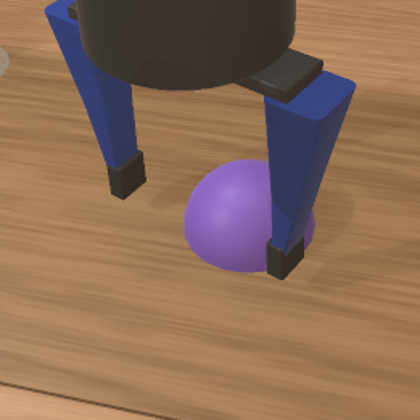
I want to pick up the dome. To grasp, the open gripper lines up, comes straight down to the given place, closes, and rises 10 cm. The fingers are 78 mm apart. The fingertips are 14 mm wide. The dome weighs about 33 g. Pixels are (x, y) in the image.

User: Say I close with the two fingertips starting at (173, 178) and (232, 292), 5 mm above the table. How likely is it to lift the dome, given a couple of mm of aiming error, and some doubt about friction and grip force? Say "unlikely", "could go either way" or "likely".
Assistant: could go either way
